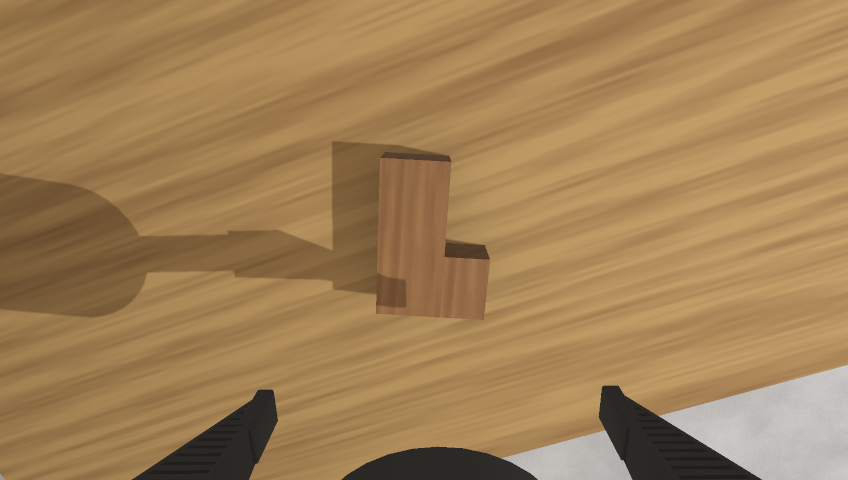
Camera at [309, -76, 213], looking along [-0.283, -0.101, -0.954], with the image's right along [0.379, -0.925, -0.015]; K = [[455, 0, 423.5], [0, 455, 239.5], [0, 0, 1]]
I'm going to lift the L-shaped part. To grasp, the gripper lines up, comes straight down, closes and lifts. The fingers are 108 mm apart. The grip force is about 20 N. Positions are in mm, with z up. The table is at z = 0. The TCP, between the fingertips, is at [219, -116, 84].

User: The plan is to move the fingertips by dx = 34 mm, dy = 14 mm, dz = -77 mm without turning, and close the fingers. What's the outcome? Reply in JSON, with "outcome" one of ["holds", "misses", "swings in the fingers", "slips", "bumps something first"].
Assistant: {"outcome": "holds"}
